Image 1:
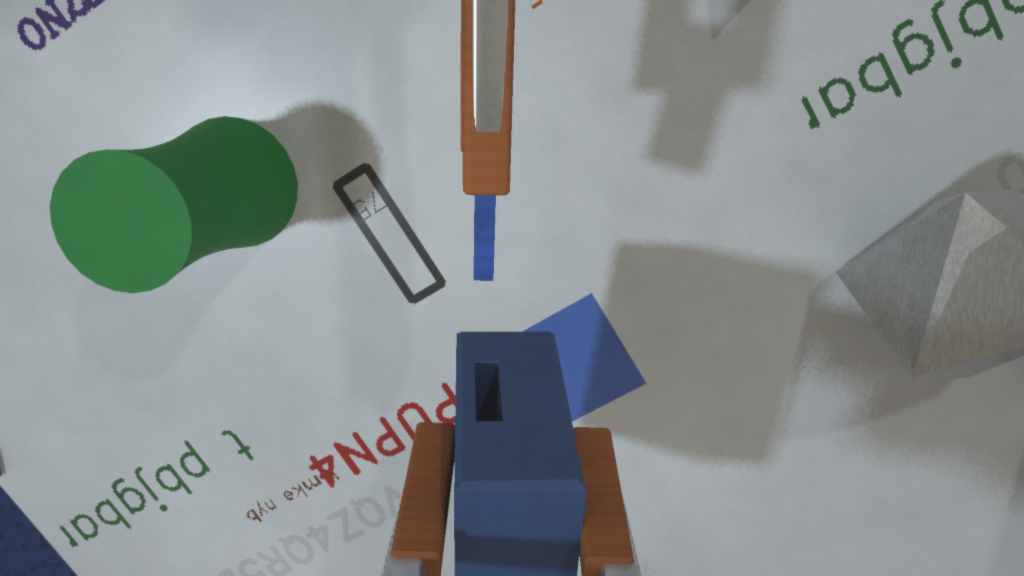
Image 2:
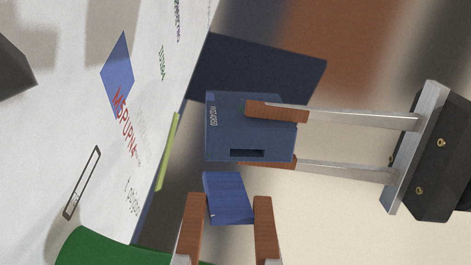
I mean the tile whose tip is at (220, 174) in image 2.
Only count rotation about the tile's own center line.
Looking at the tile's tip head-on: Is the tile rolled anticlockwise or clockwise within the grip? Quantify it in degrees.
anticlockwise, 4°
